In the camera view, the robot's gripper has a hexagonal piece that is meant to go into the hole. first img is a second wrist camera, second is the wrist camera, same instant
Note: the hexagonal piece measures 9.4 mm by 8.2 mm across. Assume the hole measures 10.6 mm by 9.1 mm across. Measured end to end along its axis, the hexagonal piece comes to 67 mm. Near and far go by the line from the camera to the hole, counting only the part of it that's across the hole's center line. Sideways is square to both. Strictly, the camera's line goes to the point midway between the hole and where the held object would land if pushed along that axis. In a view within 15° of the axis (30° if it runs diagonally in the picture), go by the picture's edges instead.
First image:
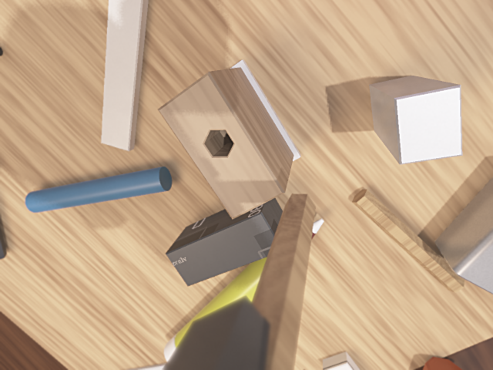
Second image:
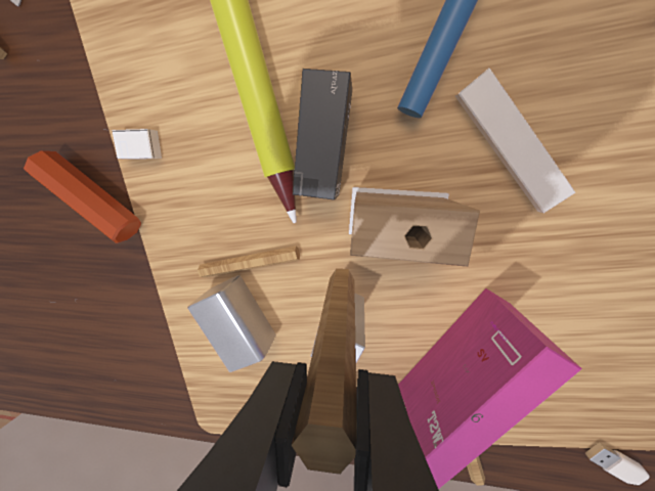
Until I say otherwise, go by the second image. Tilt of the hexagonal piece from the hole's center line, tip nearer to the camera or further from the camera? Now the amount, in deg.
2 degrees further
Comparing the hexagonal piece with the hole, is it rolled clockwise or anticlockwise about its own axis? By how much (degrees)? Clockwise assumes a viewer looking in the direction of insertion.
2 degrees anticlockwise
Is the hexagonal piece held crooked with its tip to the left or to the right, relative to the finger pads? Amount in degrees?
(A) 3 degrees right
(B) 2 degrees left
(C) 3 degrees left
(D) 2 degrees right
B
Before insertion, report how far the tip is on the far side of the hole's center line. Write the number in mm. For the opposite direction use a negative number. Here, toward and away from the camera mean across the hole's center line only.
+6.5
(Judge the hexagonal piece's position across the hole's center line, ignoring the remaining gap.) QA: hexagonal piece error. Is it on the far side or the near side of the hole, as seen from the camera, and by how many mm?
Far side, 6.5 mm
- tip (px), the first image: [300, 206]
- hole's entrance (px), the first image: [218, 143]
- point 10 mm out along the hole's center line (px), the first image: [209, 151]
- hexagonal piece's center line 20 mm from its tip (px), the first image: [292, 239]
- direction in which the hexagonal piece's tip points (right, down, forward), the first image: [0.25, -0.35, 0.90]
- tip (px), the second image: [341, 278]
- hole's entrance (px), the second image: [418, 237]
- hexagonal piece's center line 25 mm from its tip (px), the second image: [338, 309]
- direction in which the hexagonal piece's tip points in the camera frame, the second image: [0.12, -0.22, 0.97]
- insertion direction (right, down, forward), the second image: [0.15, -0.26, 0.95]
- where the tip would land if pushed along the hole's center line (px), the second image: [343, 267]
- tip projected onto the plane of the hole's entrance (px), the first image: [301, 191]
